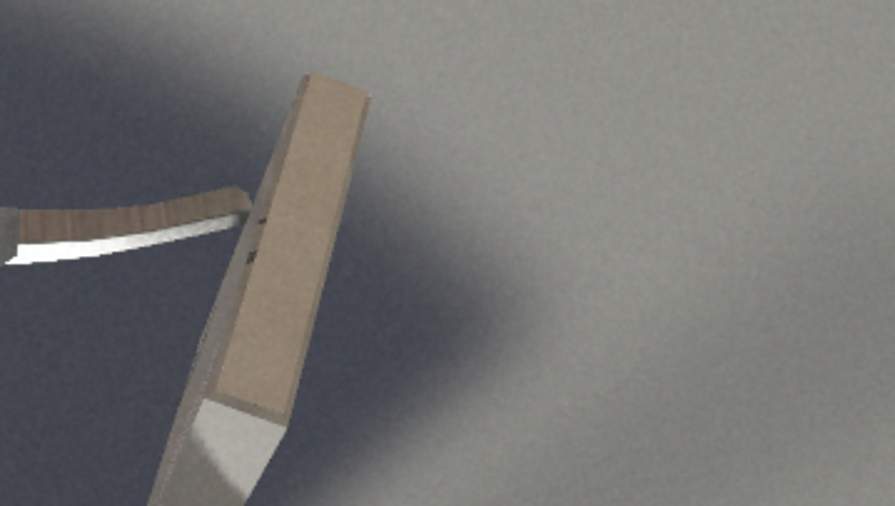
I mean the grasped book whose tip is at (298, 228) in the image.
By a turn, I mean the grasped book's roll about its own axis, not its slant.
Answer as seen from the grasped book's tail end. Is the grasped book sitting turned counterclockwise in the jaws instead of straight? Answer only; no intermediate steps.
Yes
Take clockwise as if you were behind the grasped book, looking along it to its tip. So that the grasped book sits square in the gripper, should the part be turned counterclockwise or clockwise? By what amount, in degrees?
Clockwise, 23 degrees
